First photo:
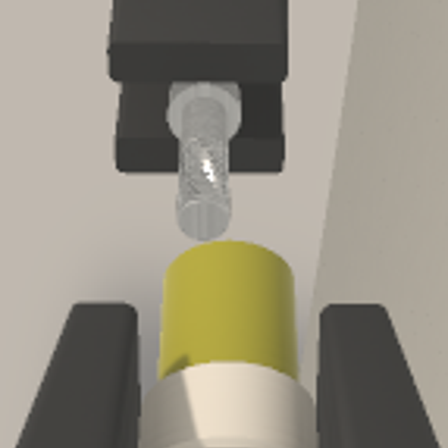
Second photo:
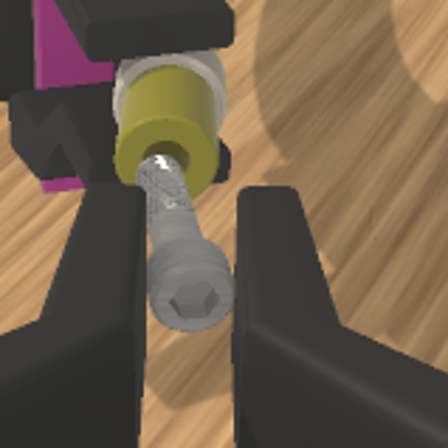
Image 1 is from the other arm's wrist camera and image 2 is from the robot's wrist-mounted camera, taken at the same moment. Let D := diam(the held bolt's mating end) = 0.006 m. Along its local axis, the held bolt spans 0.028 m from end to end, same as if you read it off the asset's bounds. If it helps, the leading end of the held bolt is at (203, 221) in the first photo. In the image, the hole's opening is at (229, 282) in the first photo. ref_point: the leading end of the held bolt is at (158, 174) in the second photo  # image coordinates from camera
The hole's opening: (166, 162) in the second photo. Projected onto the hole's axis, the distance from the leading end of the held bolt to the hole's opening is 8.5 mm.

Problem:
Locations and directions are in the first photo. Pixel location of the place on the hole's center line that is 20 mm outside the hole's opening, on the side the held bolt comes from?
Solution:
(229, 156)

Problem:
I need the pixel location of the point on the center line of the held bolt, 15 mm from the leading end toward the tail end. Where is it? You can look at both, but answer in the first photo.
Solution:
(204, 149)

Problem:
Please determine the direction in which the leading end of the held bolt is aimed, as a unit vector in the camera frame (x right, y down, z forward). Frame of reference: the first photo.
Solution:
[0.00, 0.40, -0.92]

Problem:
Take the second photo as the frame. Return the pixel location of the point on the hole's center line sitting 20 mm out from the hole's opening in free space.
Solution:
(161, 242)

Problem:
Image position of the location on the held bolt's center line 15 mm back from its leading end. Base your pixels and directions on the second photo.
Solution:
(175, 235)

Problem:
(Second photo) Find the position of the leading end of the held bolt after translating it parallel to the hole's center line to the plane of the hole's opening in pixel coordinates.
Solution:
(160, 143)

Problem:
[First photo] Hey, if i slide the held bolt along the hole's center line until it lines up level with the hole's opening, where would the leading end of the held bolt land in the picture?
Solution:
(201, 277)

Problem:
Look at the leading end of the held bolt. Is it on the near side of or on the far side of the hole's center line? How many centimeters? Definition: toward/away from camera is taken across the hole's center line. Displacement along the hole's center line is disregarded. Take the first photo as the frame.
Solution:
0.07 cm to the near side

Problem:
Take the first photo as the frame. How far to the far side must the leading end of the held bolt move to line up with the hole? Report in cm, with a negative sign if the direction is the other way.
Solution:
+0.07

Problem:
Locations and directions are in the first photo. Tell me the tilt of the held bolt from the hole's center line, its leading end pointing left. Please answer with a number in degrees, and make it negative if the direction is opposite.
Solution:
-1

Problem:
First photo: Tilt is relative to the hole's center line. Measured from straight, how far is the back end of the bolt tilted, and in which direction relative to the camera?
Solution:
10°, away from the camera

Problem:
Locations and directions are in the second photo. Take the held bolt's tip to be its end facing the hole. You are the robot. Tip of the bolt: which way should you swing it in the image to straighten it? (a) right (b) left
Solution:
a

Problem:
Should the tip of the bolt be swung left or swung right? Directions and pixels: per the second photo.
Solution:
It should be swung right.

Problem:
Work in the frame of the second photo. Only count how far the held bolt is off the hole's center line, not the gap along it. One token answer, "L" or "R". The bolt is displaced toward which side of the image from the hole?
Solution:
L

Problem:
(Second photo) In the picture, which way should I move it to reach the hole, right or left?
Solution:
right
